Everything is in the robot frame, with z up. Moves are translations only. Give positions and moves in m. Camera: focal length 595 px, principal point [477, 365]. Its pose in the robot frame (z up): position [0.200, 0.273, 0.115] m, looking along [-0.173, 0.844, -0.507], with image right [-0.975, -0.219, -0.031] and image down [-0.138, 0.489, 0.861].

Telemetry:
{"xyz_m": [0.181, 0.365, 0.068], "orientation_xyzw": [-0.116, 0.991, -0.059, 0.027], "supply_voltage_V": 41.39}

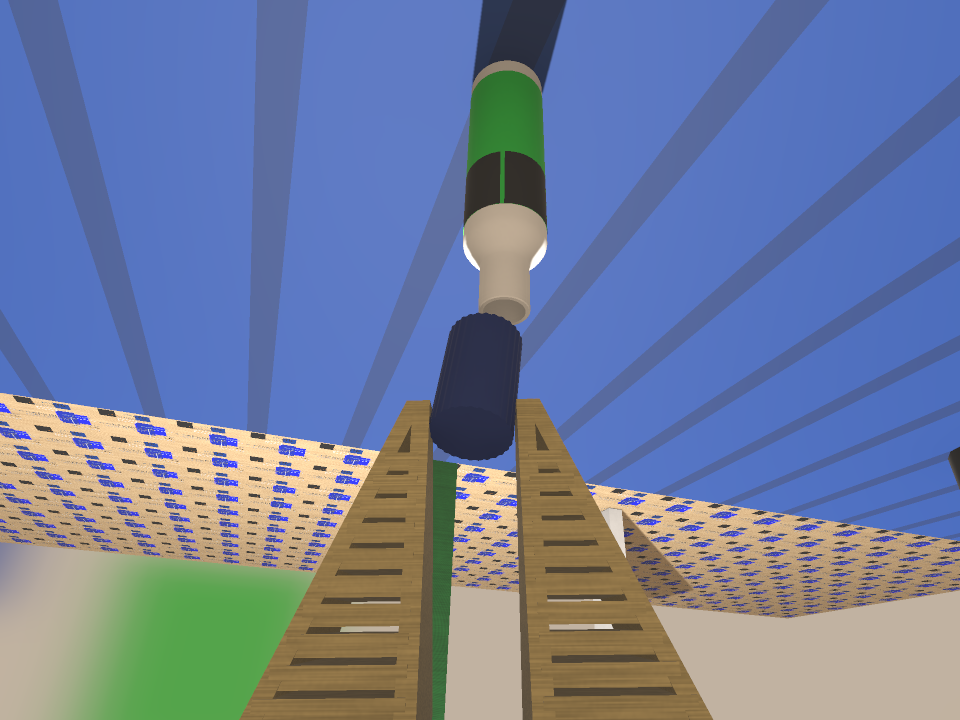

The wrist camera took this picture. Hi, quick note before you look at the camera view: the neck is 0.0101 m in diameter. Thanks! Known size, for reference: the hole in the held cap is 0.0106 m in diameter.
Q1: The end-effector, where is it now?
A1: [0.181, 0.365, 0.068]
